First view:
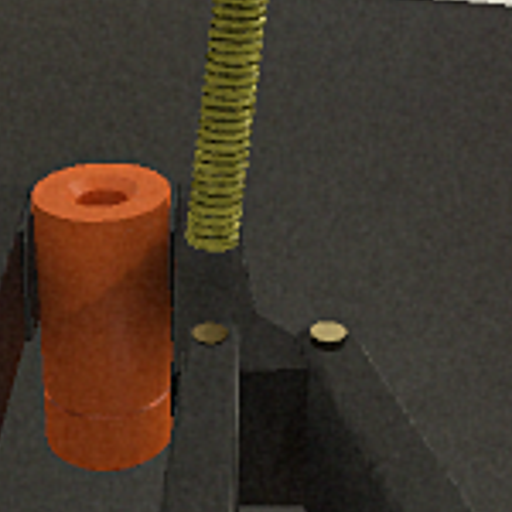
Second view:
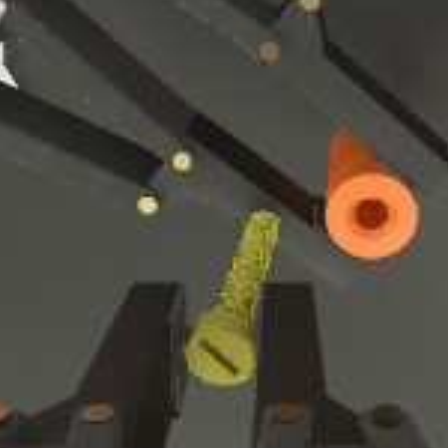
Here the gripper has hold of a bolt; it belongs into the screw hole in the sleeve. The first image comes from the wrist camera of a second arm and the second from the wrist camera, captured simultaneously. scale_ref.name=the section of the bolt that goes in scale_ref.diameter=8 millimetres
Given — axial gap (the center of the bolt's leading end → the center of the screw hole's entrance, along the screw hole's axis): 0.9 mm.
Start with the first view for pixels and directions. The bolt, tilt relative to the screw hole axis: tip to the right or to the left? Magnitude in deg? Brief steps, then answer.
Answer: Tip at (211, 240)
30 mm back along its center line: (234, 50)
If it were straight, that would be at (210, 48)
The difference has a component of 23.4 px to the right
At about 7.07 px/mm, that's 23.4 / 7.07 = 3.3 mm
Its tail end leans asin(3.3 / 30) = 6° that way, so its tip points to the left
Final answer: Left, 6 degrees

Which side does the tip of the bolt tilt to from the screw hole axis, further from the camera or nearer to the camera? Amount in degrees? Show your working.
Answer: Tip at (211, 240)
30 mm back along its center line: (234, 50)
If it were straight, that would be at (210, 48)
The difference has a component of 0.8 px nearer to the camera
At about 2.17 px/mm, that's 0.8 / 2.17 = 0.4 mm
Its tail end leans asin(0.4 / 30) = 1° that way, so its tip points further from the camera
Final answer: Further, 1 degree

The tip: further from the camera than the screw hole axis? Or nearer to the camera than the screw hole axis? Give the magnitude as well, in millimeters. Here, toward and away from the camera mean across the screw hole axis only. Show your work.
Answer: The first view: tip at (211, 240), screw hole at (101, 190)
The second view: tip at (264, 223), screw hole at (371, 217)
Let g be the gap along the axis, d the offset away from the first view's camera, and s the offset to the right in the first view
s ≈ 17.2 mm
In the first view it looks -8.2 mm out along the axis: 0.91 g + 0.42 d - 0.02 s = -8.2
In the second view it looks -26.8 mm across the axis (right is positive): 0.77 d - 0.63 s = -26.8
Solving: g = 0.9 mm, d = -20.7 mm
Final answer: Nearer, 20.7 mm

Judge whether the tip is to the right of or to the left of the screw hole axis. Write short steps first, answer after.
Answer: Tip at (211, 240), screw hole at (101, 190)
Gap along the axis ≈ 0.9 mm
Pushed straight in, it lands at (211, 245)
Its miss has a component of 108.3 px to the right
Scale that way ≈ 6.31 px/mm
Offset = 108.3 / 6.31 = 17.2 mm
Final answer: Right

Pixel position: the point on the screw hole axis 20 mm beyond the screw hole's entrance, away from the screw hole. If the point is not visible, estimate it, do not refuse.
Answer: (97, 77)

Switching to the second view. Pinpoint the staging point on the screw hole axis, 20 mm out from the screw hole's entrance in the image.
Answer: (372, 251)

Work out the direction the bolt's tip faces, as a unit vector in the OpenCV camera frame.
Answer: [0.09, -0.47, 0.88]

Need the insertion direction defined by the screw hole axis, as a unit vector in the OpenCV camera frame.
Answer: [0.01, -0.40, 0.92]

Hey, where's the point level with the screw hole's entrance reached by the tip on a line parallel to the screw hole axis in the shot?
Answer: (265, 222)

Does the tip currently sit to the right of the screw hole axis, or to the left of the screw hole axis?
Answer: Left

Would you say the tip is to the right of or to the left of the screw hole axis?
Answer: Left
